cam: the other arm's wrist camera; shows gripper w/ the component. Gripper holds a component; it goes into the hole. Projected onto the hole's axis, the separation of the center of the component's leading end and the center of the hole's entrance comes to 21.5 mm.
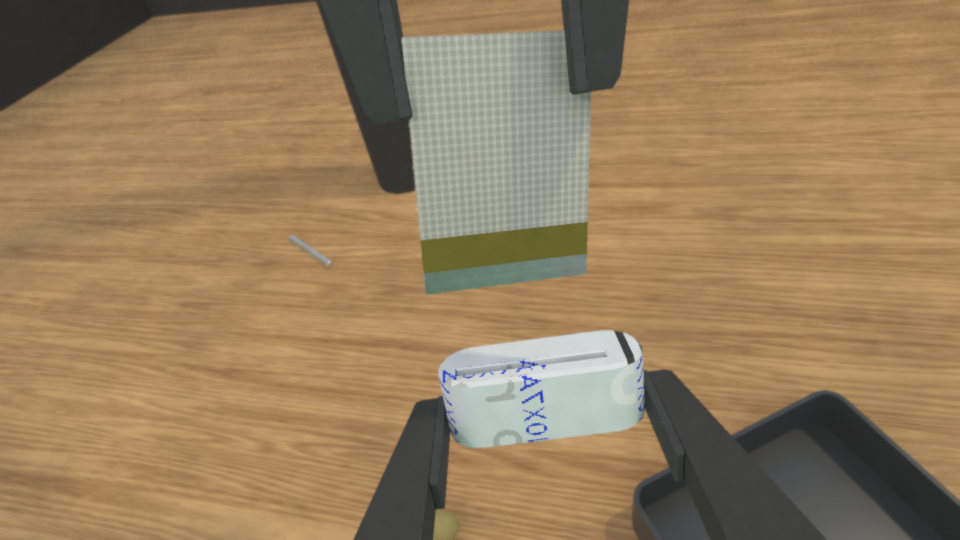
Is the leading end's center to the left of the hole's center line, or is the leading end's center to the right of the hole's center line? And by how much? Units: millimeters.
2.3 mm left
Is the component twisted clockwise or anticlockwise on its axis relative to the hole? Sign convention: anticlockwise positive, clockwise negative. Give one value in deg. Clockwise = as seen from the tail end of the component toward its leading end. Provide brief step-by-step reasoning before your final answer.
Across its leading end, its midline runs from (427, 293) to (584, 273)
Matched to the hole, that would run from (426, 286) to (588, 279)
So it's rolled about 12° anticlockwise
Final answer: 12
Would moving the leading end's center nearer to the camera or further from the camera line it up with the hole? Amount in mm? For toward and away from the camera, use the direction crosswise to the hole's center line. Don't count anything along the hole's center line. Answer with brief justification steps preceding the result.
Leading end at (507, 282), hole at (530, 362)
Gap along the axis ≈ 21.5 mm
Pushed straight in, it lands at (522, 382)
Its miss has a component of 18.5 px nearer to the camera
Scale that way ≈ 2.71 px/mm
Offset = 18.5 / 2.71 = 6.8 mm
Final answer: 6.8 mm further
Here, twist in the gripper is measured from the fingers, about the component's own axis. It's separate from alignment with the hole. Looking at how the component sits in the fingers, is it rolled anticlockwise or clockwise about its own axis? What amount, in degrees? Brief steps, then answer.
Across its leading end, its midline runs from (427, 293) to (584, 273)
Square in the fingers, that would run from (426, 286) to (588, 279)
So it's rolled about 12° anticlockwise
Final answer: 12° anticlockwise
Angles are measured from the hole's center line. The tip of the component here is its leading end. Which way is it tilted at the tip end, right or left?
left
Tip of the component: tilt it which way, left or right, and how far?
6° to the right
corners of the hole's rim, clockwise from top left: (456, 369), (604, 350), (606, 356), (456, 375)
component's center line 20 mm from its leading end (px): (504, 173)
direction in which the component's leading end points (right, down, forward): [0.04, 0.92, 0.39]
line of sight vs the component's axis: 67°
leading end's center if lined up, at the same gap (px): (517, 267)
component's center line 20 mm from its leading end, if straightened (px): (492, 174)
